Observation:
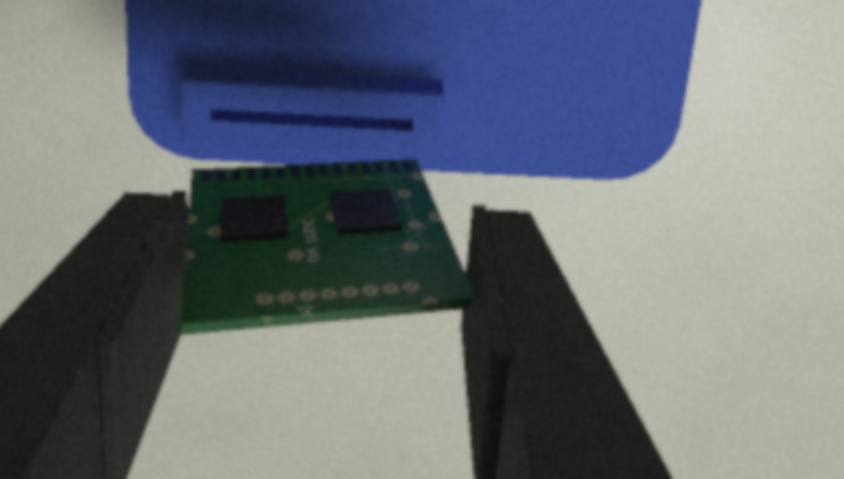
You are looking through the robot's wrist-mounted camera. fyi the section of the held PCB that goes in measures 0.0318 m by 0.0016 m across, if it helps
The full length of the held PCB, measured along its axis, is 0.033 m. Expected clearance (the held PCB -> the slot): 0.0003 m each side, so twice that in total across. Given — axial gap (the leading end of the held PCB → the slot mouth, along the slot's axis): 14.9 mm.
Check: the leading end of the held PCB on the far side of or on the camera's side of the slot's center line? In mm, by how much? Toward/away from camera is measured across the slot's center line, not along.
0.0 mm

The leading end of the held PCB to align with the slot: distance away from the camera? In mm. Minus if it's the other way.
0.0

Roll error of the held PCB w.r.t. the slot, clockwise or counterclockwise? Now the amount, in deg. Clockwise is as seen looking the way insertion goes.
0 degrees

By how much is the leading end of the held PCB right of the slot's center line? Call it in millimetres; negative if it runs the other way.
1.0

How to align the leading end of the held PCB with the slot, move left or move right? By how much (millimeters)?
1.0 mm left
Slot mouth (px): x=311, y=120
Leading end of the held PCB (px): x=307, y=167
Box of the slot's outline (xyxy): [209, 108, 413, 131]
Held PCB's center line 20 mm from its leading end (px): x=321, y=247
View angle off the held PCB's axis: 29 degrees
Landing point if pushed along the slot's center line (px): x=317, y=121
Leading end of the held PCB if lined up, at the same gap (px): x=300, y=166
